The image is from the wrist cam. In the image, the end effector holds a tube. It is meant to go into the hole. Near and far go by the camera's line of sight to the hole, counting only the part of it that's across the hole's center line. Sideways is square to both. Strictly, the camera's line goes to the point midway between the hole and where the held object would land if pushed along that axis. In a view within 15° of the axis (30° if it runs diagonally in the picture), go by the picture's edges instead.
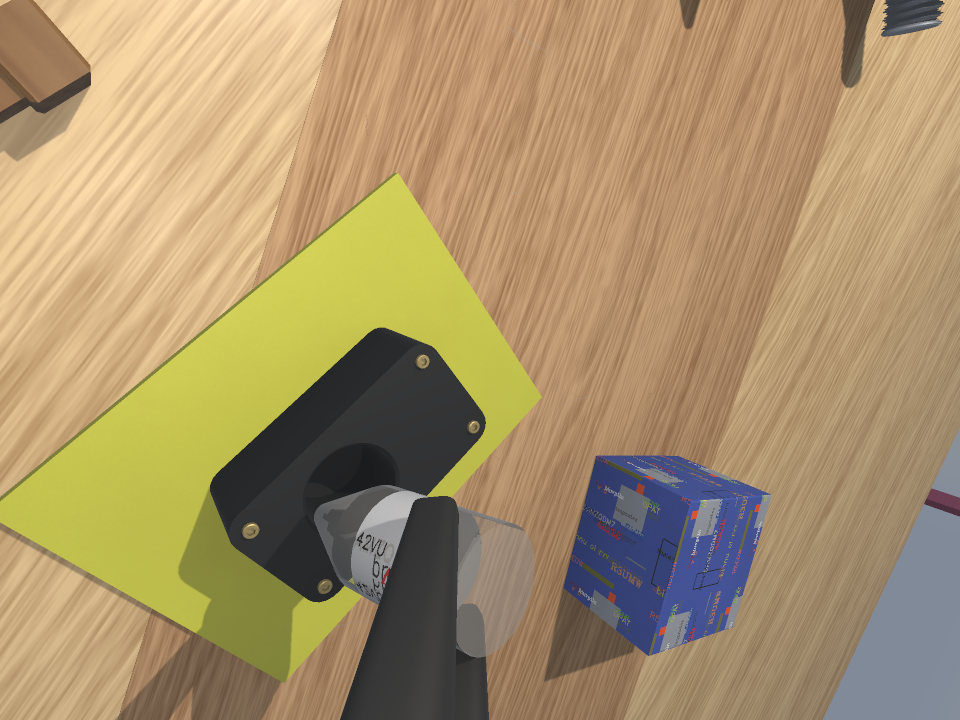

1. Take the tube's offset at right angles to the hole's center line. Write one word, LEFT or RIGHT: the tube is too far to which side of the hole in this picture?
LEFT
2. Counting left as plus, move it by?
-9.6 mm
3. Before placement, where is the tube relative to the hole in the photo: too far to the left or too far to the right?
It's too far to the left.
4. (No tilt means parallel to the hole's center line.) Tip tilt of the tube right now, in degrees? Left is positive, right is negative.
+16°
